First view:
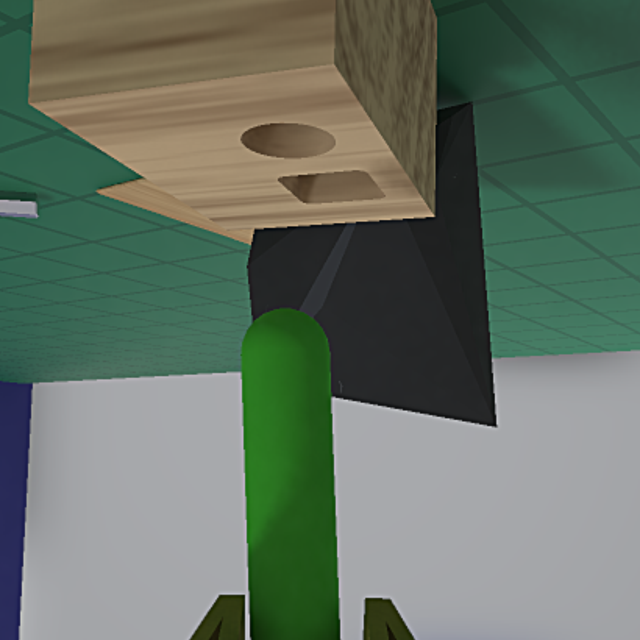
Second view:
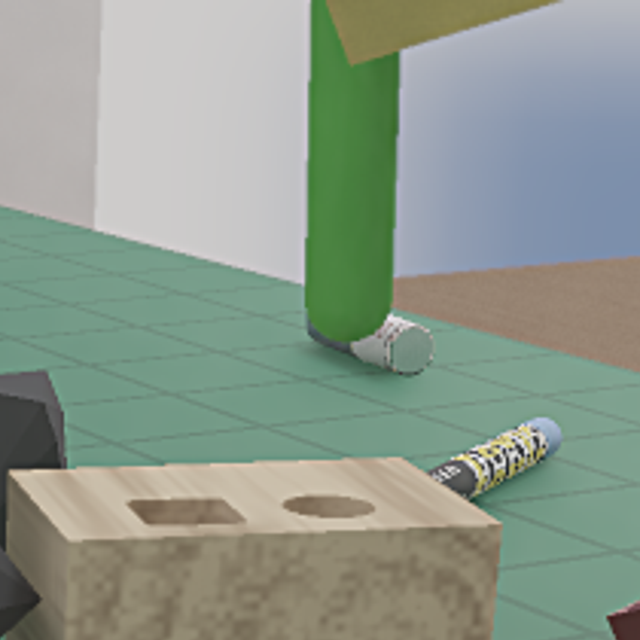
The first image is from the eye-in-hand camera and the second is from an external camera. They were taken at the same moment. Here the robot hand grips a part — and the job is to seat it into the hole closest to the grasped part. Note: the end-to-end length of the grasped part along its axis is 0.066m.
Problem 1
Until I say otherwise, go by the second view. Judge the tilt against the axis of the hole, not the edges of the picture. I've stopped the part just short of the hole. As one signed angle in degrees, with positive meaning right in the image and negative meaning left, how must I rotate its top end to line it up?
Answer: 2°
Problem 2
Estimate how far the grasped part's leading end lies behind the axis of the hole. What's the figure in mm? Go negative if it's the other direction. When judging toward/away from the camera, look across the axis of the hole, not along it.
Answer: 0.0
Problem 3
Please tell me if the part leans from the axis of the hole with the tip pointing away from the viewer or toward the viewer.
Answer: Away
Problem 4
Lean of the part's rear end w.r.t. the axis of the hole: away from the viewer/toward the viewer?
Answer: Toward
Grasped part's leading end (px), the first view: [283, 309]
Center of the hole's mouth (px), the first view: [288, 141]
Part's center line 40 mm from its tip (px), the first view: [293, 573]
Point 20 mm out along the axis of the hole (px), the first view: [284, 267]
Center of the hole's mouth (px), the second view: [328, 506]
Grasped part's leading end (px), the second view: [347, 340]
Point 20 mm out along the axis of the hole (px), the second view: [336, 383]
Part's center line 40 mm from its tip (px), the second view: [354, 80]
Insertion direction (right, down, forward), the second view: [0.00, 0.94, 0.33]
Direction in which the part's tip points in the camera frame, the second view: [0.06, 0.92, 0.38]
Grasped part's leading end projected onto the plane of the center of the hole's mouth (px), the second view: [336, 506]
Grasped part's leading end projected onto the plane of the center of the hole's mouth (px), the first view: [288, 138]
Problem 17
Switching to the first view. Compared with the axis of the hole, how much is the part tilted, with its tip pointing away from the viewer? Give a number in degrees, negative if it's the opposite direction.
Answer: -2
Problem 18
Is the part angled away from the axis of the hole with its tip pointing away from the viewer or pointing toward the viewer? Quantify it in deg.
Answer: Toward, 2°
